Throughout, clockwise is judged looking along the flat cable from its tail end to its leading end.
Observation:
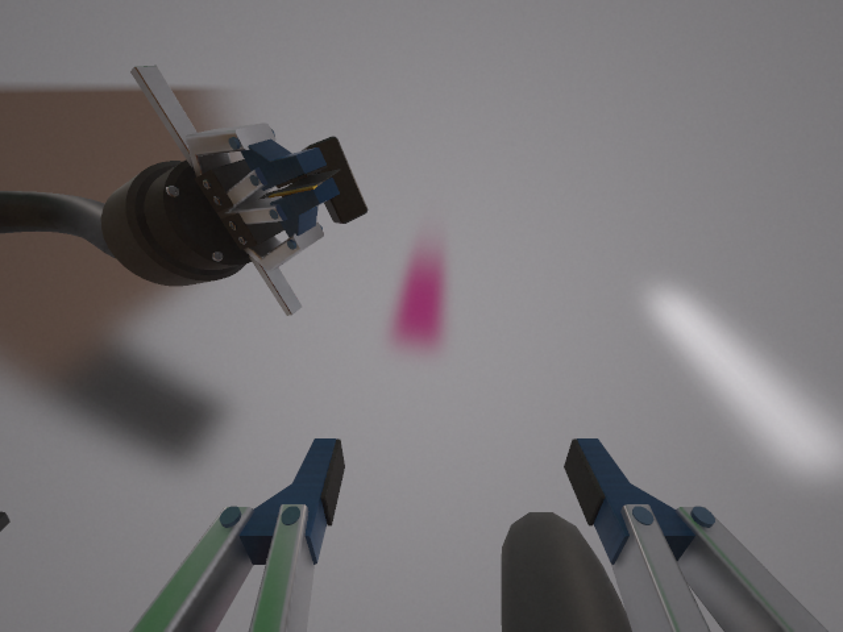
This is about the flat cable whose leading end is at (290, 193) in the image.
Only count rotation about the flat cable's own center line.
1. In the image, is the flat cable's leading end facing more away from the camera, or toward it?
toward

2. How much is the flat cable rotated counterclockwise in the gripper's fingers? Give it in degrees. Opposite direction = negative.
+9

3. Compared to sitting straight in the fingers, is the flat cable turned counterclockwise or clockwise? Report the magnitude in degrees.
counterclockwise, 9 deg
